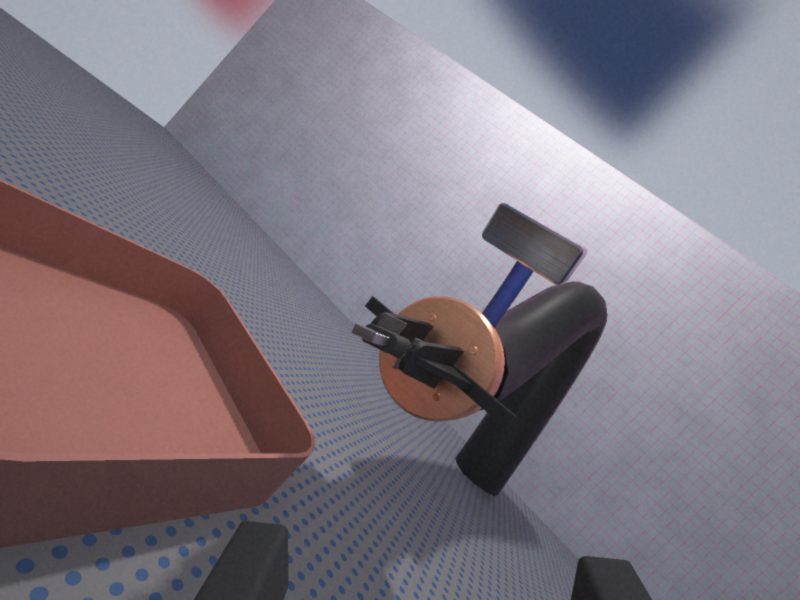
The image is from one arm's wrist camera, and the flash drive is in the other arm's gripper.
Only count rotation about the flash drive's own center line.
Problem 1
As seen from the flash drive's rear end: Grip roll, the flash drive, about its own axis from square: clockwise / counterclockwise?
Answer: Clockwise
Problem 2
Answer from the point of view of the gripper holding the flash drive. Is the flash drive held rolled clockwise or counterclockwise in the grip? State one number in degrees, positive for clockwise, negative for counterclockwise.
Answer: +15
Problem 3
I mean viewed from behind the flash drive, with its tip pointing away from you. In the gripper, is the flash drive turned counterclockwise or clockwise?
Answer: Clockwise
